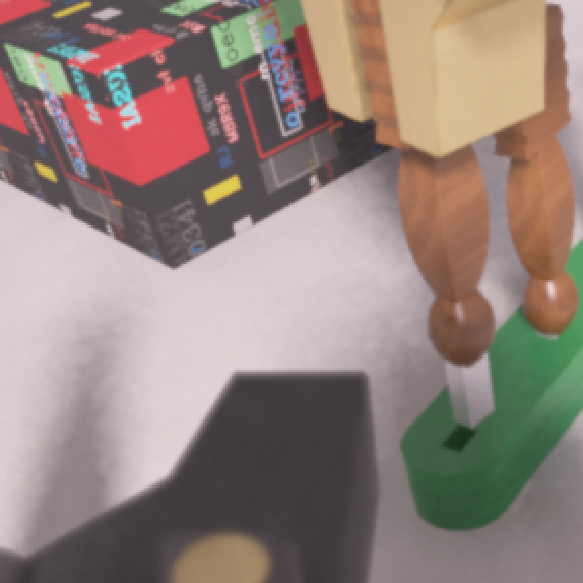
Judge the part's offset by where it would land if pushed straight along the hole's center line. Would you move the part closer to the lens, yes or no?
No

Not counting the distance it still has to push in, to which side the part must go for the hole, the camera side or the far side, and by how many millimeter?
To the far side, 2.3 mm.

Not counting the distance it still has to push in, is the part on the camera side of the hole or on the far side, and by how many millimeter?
On the camera side, 2.3 mm.

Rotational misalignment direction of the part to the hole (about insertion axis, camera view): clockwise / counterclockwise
clockwise

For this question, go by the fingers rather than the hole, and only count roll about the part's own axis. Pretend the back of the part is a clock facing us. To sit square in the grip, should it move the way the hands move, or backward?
It should move the way the hands move, 10°.

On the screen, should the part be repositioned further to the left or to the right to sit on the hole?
It should be repositioned further to the left.

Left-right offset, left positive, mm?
-3.2 mm
